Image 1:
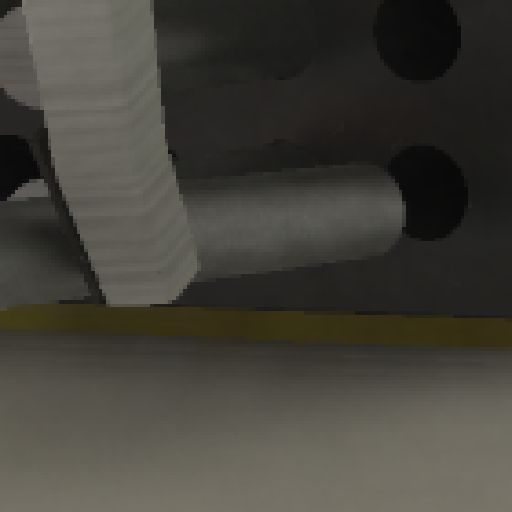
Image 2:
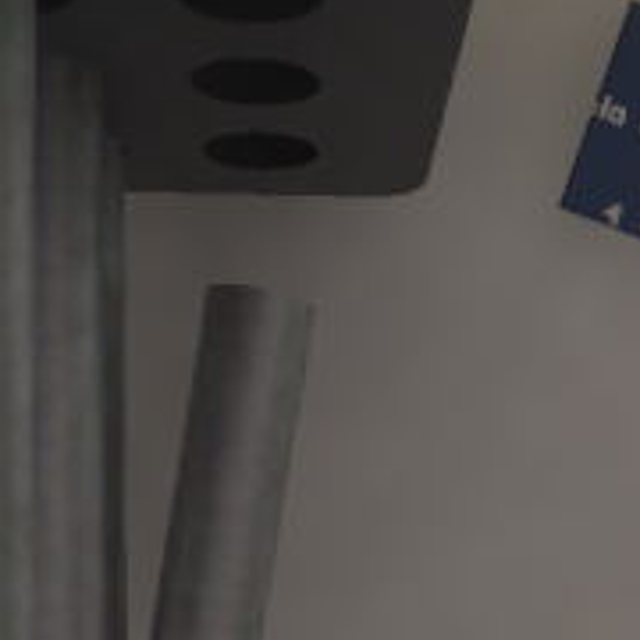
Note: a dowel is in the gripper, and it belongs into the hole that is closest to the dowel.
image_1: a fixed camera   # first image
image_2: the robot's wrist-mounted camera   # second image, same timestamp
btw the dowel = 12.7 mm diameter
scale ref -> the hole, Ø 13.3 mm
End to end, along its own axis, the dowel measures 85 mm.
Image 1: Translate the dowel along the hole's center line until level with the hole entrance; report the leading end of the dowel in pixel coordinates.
(425, 198)
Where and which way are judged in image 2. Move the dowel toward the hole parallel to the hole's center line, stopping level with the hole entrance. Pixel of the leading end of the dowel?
(260, 153)
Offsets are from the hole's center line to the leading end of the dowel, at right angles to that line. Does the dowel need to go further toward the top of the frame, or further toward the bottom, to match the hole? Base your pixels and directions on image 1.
Further toward the top
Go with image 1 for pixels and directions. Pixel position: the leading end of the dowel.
(366, 209)
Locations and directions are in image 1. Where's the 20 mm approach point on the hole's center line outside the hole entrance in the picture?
(353, 206)
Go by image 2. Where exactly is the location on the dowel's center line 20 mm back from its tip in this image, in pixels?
(233, 473)
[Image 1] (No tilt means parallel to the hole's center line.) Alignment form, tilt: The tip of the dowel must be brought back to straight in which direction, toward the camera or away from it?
The tip must be brought back 9° away from the camera.
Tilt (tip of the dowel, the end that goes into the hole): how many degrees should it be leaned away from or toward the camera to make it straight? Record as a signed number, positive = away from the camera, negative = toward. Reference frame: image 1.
9°
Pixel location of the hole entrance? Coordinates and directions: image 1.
(424, 193)
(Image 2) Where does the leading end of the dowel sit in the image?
(261, 301)
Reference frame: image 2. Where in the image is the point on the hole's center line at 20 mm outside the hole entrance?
(261, 328)
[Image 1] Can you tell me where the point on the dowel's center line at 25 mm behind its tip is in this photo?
(245, 224)
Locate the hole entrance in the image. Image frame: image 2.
(260, 151)
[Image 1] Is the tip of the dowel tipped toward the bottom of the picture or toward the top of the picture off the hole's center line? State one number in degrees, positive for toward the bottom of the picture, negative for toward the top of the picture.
2
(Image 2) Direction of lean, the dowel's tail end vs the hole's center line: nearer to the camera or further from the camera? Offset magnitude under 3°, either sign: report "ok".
ok
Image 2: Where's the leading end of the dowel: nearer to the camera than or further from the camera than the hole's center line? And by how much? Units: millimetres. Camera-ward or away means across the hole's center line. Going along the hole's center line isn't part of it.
0.8 mm further
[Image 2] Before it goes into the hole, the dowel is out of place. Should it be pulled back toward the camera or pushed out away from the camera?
Pulled back
